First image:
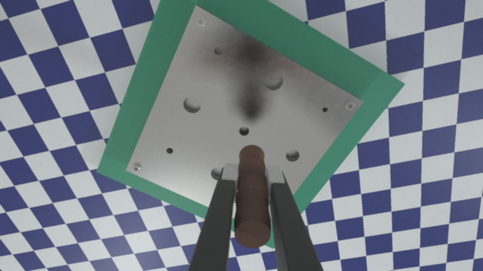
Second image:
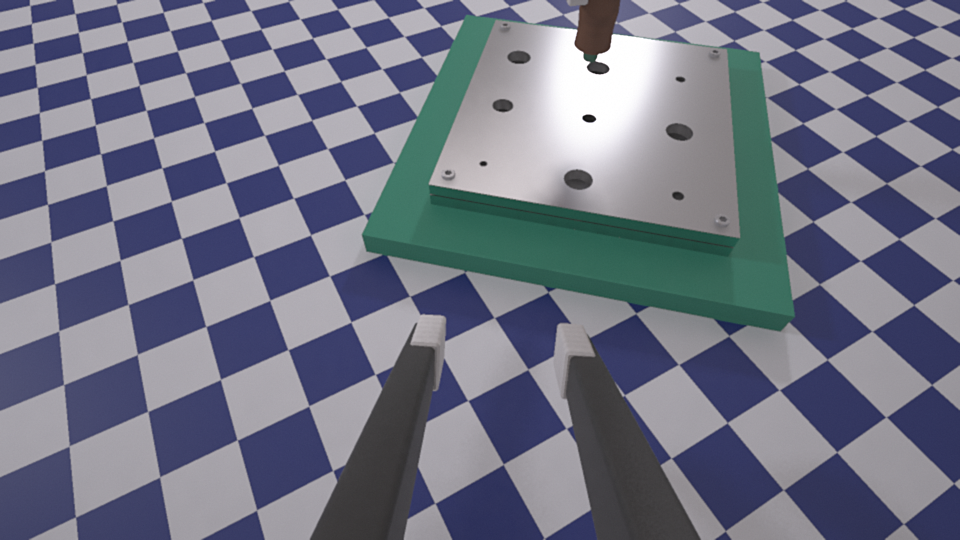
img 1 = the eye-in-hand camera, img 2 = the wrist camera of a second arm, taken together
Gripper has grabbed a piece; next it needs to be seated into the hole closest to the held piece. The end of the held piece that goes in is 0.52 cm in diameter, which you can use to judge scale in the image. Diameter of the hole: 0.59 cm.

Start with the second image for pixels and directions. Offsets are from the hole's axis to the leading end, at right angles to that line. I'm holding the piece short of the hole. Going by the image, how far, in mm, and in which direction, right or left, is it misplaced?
4.0 mm, left
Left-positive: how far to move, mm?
-4.0 mm
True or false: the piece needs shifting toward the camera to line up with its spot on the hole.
False
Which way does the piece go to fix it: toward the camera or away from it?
Away from the camera, 1.9 mm.
